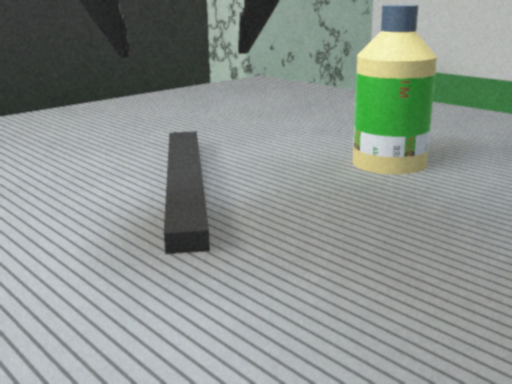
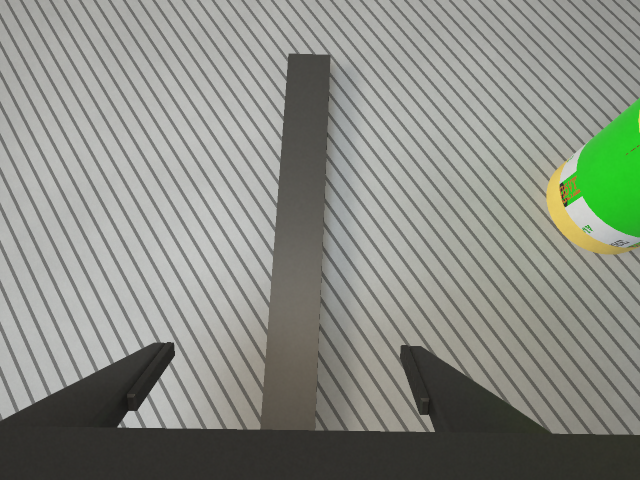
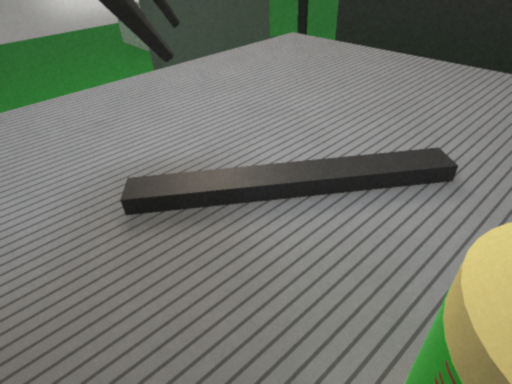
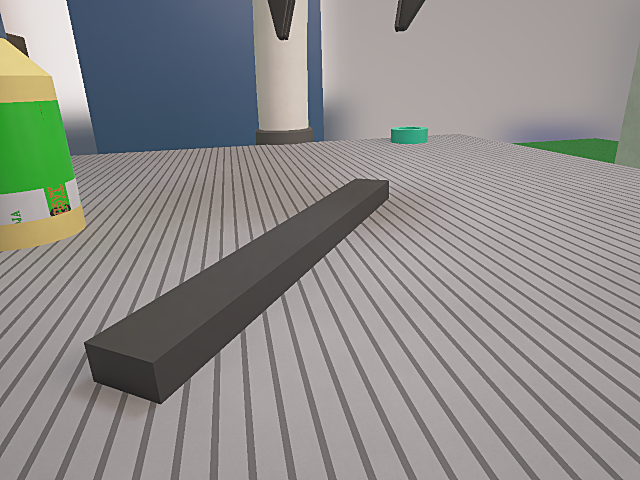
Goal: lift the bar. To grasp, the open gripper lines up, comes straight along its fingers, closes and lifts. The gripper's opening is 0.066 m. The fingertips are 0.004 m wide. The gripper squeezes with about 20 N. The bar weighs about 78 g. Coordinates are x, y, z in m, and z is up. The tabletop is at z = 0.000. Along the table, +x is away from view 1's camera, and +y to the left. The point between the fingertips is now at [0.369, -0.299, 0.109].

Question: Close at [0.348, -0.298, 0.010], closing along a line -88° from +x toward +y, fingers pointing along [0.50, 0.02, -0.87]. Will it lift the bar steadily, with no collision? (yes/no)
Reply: yes
